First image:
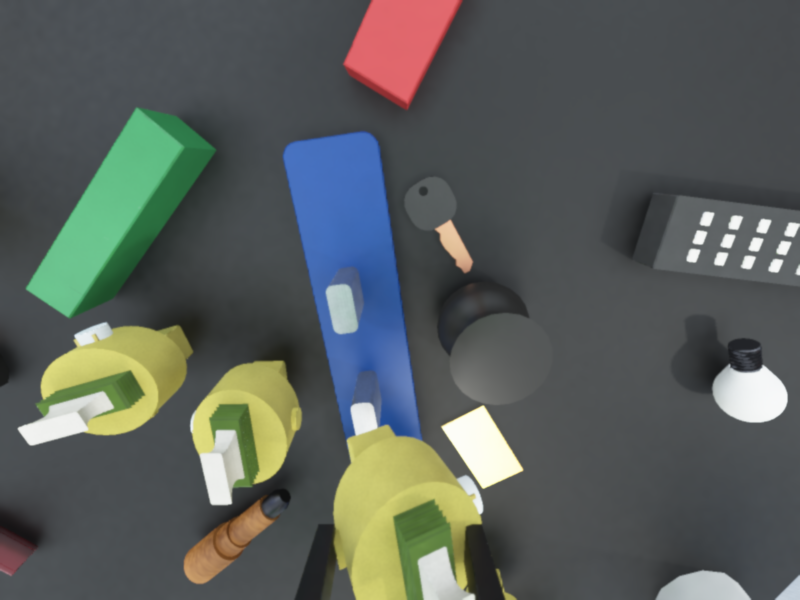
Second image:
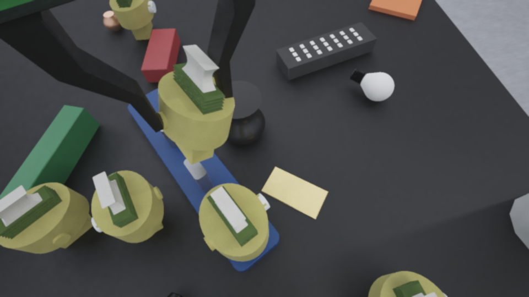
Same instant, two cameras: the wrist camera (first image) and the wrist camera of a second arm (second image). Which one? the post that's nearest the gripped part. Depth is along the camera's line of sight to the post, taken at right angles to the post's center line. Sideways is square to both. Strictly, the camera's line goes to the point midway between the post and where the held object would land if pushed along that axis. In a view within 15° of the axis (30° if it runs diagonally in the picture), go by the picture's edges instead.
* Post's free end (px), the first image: (364, 423)
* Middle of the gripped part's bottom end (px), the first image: (373, 460)
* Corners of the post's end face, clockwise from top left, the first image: (349, 404), (372, 402), (379, 440), (357, 443)
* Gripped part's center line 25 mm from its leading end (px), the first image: (397, 509)
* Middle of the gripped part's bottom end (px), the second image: (192, 147)
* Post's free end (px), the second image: (194, 167)
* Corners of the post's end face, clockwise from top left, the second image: (182, 161), (193, 154), (207, 173), (196, 181)
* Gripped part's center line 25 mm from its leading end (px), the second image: (195, 118)
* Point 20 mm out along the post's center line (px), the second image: (187, 154)
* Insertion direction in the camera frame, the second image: [0.03, 0.49, 0.87]
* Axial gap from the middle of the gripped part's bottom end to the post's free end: 24 mm
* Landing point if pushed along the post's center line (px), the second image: (200, 163)
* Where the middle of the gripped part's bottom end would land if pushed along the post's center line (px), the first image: (376, 421)
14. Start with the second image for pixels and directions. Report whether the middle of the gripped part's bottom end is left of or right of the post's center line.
Right
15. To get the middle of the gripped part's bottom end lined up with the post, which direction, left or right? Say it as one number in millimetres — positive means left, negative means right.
5
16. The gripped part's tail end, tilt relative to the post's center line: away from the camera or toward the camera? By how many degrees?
Away, 4 degrees
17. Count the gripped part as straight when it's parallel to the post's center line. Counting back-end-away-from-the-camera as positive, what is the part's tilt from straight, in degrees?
4 degrees
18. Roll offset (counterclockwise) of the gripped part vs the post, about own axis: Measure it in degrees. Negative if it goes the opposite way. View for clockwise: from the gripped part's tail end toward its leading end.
-1
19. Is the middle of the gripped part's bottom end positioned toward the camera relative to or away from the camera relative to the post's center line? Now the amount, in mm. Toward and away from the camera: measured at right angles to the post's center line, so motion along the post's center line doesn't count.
Away, 1 mm
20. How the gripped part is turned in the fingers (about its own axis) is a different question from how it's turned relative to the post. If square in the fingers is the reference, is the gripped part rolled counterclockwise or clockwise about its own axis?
Counterclockwise
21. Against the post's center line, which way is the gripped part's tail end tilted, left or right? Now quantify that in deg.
Right, 22 degrees
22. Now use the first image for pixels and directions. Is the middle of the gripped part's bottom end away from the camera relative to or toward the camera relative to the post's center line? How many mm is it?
Toward, 1 mm
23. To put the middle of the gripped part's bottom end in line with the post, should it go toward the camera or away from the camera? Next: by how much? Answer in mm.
Away, 1 mm
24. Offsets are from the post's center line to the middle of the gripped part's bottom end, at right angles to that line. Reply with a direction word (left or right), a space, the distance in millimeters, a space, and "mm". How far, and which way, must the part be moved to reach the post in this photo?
left 5 mm
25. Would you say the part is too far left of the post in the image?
No
